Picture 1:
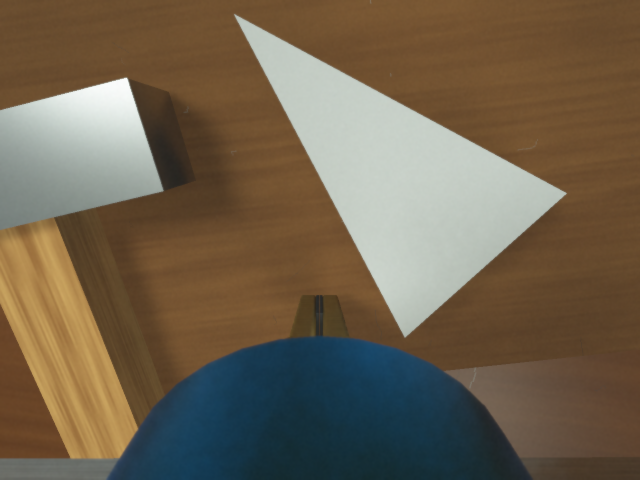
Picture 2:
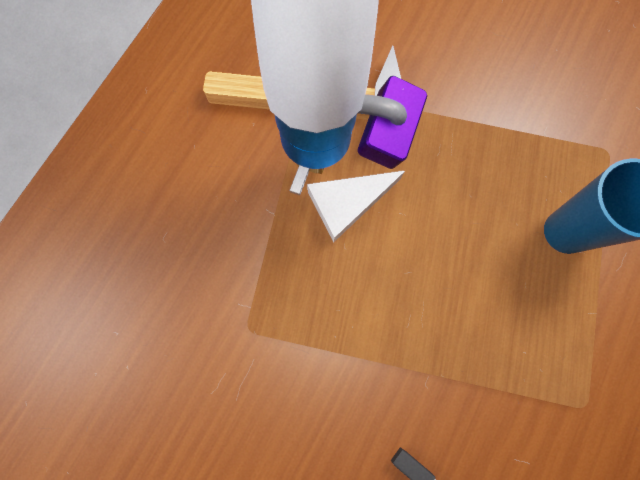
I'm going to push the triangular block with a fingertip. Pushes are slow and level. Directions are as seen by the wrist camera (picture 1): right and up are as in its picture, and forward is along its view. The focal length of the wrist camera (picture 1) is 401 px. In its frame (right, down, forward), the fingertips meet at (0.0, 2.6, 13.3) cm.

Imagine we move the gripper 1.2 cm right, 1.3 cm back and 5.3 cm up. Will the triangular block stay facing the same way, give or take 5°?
No.

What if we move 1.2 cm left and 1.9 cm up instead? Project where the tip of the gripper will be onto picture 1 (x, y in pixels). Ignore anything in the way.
(282, 261)

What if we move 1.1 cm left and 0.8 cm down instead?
(285, 343)

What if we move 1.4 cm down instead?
(319, 362)

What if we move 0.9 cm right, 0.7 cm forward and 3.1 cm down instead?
(344, 405)

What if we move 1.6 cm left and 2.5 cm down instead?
(271, 394)
